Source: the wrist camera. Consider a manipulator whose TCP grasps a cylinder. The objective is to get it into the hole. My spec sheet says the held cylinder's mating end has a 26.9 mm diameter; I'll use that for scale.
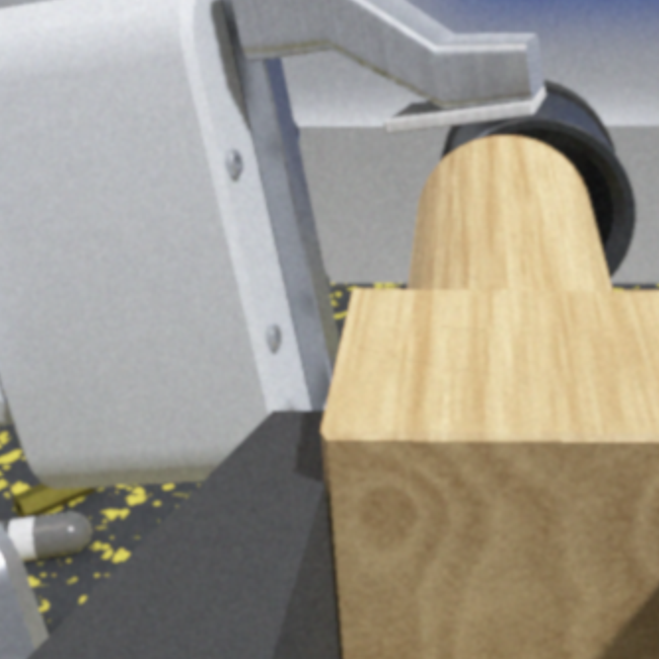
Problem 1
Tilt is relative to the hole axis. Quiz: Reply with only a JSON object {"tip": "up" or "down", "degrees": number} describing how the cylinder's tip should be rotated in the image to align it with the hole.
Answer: {"tip": "down", "degrees": 10}
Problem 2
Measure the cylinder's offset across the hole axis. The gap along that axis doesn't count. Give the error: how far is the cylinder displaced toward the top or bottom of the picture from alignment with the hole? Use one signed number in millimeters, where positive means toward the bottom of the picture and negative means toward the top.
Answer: -5.3 mm
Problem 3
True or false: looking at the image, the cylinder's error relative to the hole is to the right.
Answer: False
